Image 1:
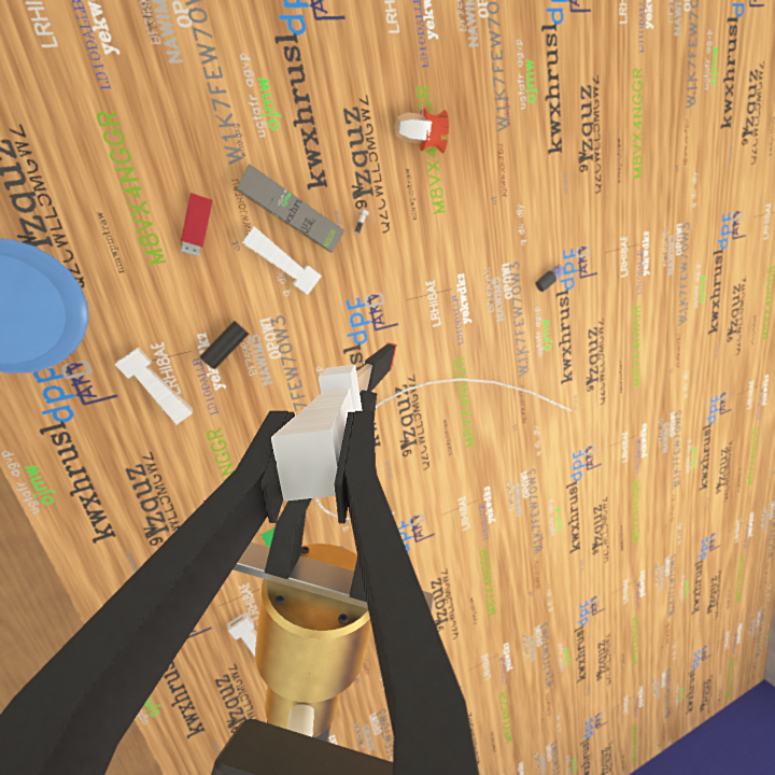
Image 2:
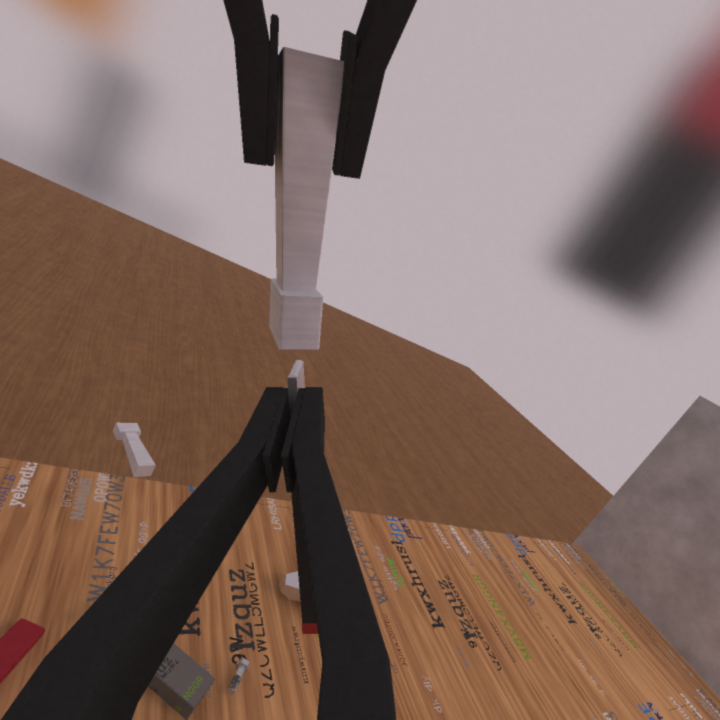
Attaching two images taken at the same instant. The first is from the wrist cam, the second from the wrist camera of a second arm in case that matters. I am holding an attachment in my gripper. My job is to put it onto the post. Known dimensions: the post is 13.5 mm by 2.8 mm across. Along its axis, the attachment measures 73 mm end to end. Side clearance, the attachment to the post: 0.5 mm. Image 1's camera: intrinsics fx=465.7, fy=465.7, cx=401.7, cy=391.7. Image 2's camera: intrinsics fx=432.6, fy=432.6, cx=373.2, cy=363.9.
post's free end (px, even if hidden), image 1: (350, 393)
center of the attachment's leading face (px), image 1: (344, 393)
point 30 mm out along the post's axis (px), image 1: (330, 411)
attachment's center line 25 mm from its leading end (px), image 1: (335, 411)
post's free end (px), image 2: (295, 367)
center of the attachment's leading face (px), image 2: (292, 337)
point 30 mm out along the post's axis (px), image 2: (288, 270)
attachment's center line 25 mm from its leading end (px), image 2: (297, 255)
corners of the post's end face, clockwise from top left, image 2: (296, 360), (300, 360), (294, 374), (289, 374)
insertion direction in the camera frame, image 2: [0.00, 0.93, 0.36]
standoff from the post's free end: 9.1 mm
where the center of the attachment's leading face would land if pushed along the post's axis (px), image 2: (294, 364)
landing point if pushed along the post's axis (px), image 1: (350, 388)
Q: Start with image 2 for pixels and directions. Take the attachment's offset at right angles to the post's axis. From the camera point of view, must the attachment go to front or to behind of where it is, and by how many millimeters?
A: To front, 1.8 mm
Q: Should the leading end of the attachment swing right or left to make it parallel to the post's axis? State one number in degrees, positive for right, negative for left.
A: 7
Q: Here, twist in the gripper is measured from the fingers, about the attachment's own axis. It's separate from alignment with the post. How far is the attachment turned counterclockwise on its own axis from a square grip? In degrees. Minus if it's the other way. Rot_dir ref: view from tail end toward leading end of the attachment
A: 7
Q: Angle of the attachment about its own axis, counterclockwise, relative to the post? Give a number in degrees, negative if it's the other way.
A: 20
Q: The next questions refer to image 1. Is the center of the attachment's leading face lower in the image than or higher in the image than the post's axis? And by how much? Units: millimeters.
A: 1.8 mm higher
